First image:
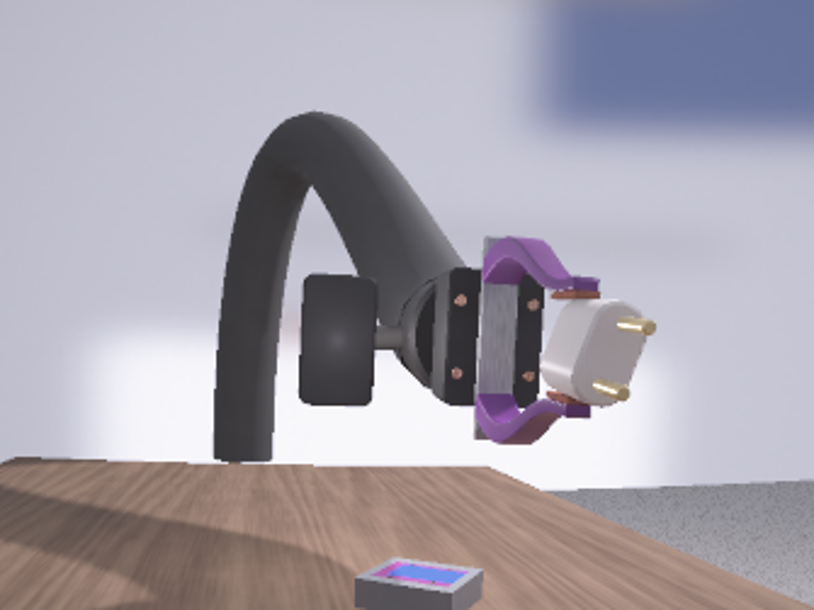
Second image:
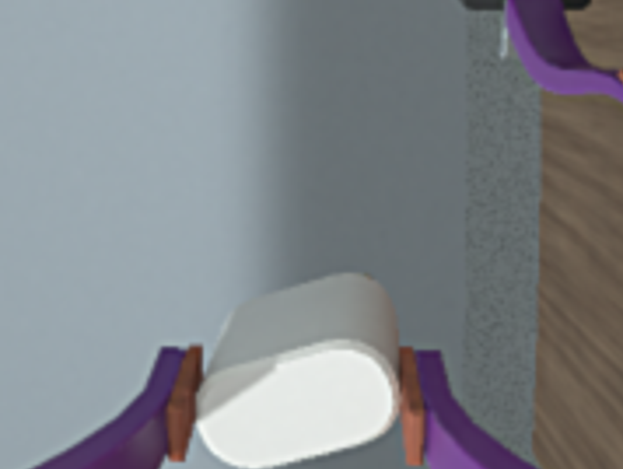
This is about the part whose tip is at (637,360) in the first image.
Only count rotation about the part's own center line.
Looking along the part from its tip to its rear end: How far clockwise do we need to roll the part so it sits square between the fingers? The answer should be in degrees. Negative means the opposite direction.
-19
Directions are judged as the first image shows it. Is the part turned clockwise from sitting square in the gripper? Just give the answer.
yes
